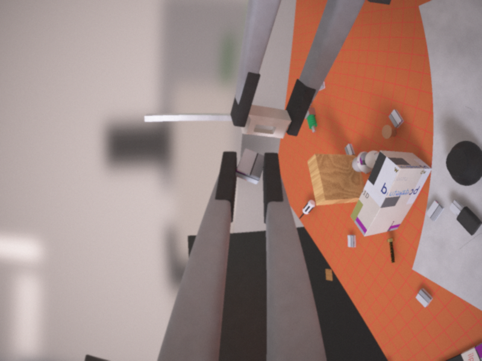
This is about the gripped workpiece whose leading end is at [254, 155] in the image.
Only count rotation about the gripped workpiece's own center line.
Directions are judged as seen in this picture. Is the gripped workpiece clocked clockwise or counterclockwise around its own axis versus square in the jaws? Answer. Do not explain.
clockwise
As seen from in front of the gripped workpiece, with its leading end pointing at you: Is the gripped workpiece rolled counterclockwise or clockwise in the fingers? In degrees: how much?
15° counterclockwise
